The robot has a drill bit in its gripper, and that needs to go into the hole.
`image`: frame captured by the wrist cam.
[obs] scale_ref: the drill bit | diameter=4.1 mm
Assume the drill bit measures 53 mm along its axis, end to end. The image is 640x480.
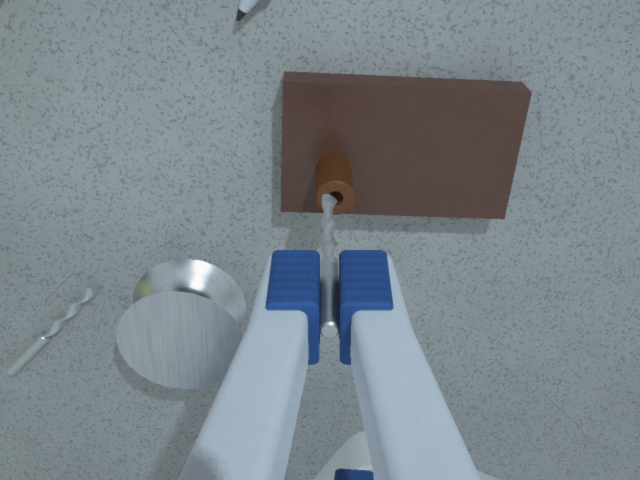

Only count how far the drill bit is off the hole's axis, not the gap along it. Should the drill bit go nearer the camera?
No
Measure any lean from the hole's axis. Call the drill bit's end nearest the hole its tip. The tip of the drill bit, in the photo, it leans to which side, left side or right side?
right
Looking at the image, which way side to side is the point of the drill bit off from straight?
Right
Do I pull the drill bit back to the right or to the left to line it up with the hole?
right
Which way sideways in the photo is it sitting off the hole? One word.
left
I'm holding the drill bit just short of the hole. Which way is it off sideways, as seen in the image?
Left.
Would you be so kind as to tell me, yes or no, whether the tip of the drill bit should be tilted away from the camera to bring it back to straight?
Yes
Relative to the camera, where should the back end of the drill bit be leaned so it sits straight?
Toward the camera
